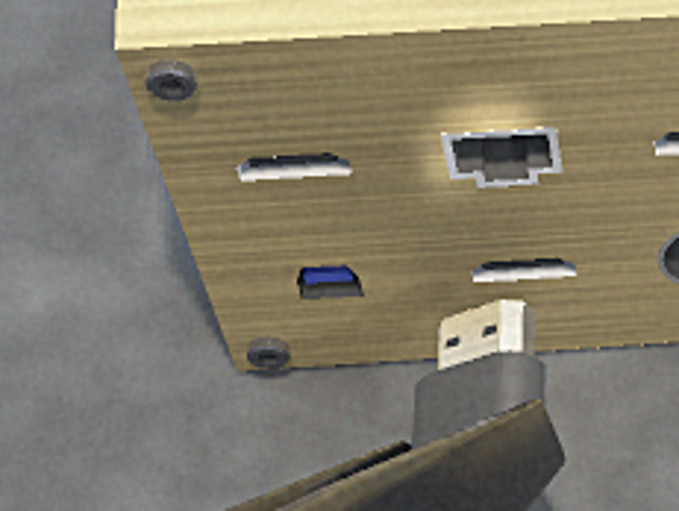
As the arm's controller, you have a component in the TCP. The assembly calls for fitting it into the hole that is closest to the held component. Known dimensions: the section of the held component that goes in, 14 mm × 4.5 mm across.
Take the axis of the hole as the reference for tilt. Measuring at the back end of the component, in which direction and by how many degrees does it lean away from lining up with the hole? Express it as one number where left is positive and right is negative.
+3°
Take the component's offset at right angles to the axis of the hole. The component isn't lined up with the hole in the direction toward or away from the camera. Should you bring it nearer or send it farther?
Farther
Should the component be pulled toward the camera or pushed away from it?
pushed
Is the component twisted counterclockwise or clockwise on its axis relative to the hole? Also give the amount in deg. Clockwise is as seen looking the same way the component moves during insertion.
31° counterclockwise
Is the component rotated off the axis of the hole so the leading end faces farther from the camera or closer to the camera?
closer
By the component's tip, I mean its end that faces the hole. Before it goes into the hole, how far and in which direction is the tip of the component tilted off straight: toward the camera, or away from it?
4° toward the camera
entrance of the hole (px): (523, 269)
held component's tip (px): (482, 315)
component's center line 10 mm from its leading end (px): (480, 381)
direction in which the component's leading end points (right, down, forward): [-0.03, -0.92, 0.39]
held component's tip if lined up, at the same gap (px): (526, 337)
